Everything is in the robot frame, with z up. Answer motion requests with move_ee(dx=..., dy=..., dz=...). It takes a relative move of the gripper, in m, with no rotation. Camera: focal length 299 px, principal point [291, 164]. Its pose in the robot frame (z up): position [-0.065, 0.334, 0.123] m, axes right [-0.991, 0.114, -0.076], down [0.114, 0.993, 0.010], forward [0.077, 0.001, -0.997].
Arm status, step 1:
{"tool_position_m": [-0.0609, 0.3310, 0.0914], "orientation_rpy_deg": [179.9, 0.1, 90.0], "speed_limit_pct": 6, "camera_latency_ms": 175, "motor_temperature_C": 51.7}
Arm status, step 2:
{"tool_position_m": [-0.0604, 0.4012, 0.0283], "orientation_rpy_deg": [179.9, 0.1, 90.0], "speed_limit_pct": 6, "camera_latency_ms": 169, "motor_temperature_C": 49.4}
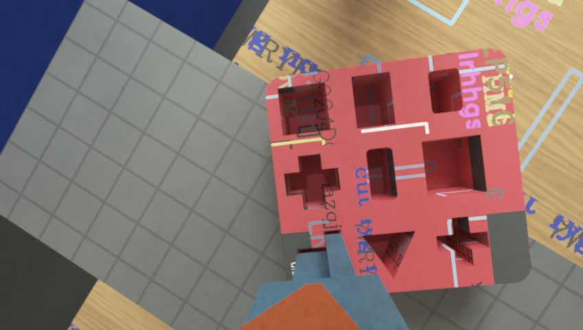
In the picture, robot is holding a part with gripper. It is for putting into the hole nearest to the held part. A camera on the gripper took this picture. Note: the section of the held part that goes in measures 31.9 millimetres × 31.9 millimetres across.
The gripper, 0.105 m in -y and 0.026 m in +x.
move_ee(dx=0.0260, dy=-0.1050, dz=0.0000)
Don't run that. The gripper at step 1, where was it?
[-0.0609, 0.3310, 0.0914]
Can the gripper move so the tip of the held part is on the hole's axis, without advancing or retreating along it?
move_ee(dx=0.0001, dy=0.0000, dz=0.0000)
